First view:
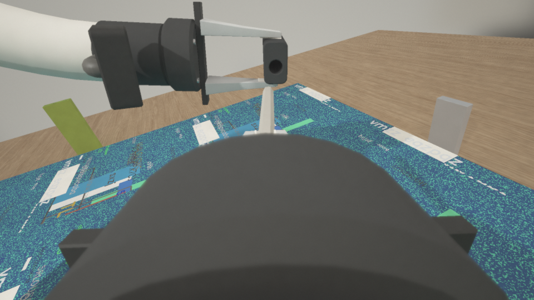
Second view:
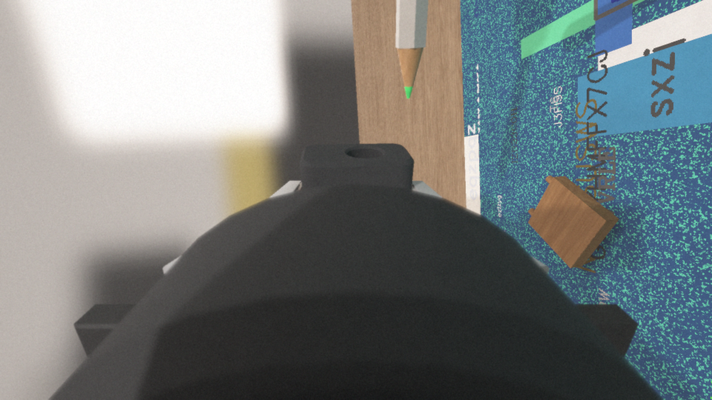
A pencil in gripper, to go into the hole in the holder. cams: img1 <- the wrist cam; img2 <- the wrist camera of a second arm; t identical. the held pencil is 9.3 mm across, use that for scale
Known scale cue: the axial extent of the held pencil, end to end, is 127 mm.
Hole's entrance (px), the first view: (275, 67)
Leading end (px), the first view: (268, 86)
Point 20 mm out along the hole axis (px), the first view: (277, 72)
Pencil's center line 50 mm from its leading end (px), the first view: (267, 104)
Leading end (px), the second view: (408, 98)
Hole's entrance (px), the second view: (364, 151)
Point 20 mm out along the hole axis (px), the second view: (366, 95)
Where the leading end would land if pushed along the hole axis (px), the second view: (403, 158)
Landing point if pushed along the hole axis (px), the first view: (267, 80)

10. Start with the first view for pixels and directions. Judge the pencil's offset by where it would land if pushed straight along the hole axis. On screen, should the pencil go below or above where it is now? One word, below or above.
above

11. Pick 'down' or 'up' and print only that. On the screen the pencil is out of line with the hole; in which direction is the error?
down

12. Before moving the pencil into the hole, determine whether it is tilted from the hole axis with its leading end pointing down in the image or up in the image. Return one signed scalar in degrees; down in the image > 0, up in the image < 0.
+3

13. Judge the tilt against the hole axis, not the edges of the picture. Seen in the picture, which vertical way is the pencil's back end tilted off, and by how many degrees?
Up, 3°

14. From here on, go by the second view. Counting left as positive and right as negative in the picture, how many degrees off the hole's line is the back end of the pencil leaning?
2°

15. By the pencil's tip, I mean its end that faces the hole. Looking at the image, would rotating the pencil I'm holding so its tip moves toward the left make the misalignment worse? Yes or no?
No
